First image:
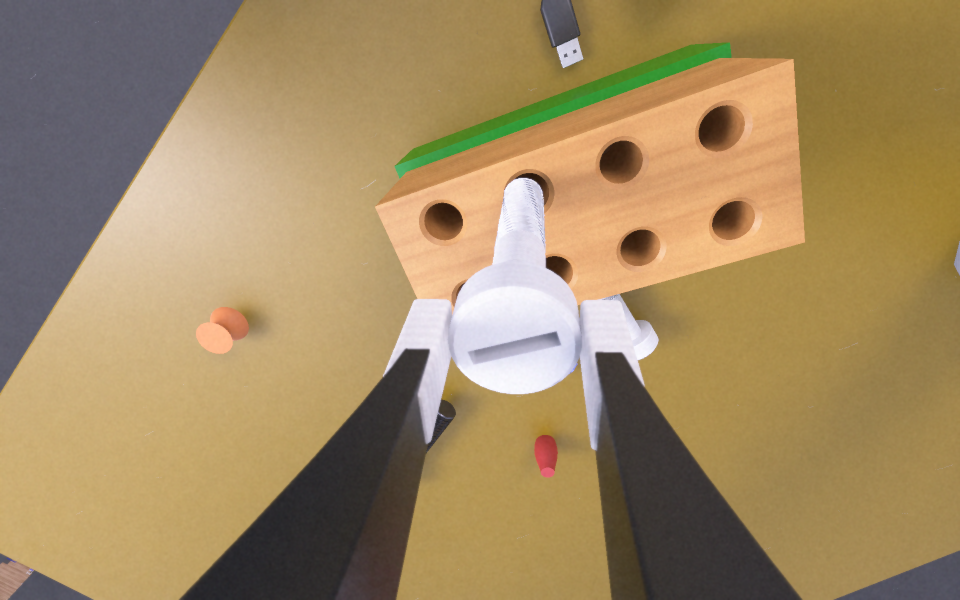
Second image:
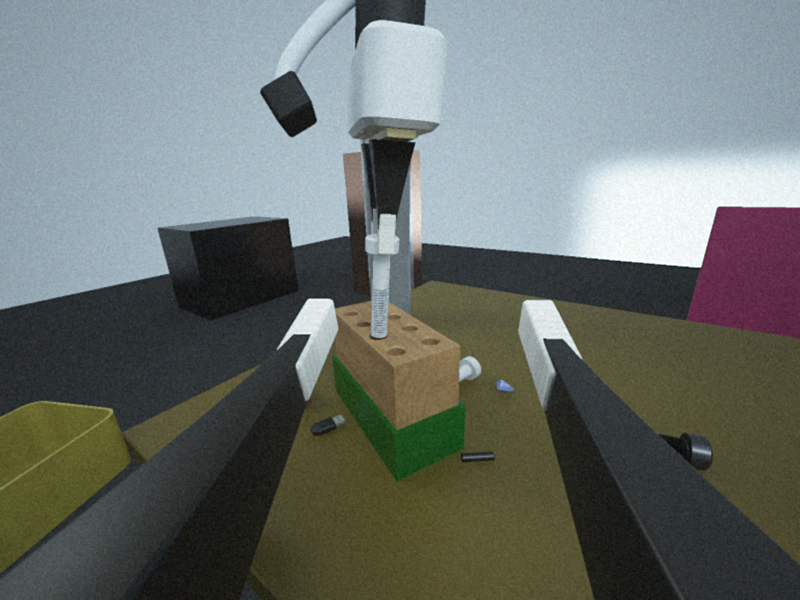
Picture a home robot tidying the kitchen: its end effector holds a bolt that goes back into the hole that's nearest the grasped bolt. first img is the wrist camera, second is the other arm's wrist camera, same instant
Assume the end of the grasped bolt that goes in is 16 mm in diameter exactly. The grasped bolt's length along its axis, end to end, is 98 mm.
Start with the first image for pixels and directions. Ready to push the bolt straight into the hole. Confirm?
Not yet. Tilt the bolt's rear end 2 degrees to the right and 5 degrees toward the top of the picture, pivoting on its tip. Shift the bolt 2.2 mm to the right. Then push it straight in.
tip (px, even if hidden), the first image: [523, 196]
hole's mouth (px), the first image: [528, 194]
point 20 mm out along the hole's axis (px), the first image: [530, 208]
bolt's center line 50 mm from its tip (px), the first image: [519, 252]
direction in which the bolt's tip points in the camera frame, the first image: [0.10, -0.53, 0.84]
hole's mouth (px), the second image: [378, 335]
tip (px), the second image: [378, 334]
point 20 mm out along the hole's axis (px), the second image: [377, 317]
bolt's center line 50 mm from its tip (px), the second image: [380, 287]
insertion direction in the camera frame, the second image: [0.03, 0.94, 0.34]
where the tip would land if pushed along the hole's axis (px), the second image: [379, 336]
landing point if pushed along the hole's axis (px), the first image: [523, 195]
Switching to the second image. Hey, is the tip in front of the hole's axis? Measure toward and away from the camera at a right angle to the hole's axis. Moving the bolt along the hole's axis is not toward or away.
yes
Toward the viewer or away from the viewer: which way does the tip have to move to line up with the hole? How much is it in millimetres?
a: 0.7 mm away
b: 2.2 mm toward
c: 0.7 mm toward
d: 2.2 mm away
d
